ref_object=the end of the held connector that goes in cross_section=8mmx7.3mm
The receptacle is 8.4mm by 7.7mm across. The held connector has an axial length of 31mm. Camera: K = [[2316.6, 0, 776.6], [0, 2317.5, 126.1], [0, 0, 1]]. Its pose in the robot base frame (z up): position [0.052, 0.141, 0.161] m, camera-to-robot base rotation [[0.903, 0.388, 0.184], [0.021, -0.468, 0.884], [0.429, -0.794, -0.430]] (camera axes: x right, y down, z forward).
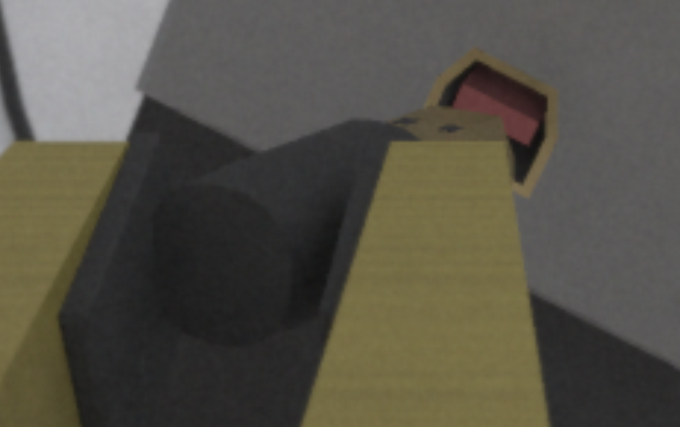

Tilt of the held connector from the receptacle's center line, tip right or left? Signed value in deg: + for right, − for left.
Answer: +11
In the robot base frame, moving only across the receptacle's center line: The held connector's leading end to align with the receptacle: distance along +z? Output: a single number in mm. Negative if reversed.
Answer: 0.0
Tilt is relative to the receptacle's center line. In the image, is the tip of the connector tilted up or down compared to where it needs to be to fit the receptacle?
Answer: down
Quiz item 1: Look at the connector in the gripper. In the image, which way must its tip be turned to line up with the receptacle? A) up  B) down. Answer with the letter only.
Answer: A
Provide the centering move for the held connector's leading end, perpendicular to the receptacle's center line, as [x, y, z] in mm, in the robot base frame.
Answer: [-0.1, 0.0, 0.0]
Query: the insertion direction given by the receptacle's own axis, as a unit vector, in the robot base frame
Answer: [0.17, 0.99, 0.00]
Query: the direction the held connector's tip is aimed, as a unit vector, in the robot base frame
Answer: [0.41, 0.91, -0.09]
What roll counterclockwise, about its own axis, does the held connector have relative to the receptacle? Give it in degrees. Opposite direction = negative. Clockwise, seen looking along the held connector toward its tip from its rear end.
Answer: +25
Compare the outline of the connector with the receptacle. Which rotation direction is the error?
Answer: Counterclockwise
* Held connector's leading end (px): (465, 159)
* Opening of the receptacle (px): (492, 118)
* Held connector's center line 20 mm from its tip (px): (316, 223)
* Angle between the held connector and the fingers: 29 deg
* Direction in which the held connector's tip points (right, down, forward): [0.36, -0.19, 0.91]
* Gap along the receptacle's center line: 7.2 mm
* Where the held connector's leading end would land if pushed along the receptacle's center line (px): (493, 119)
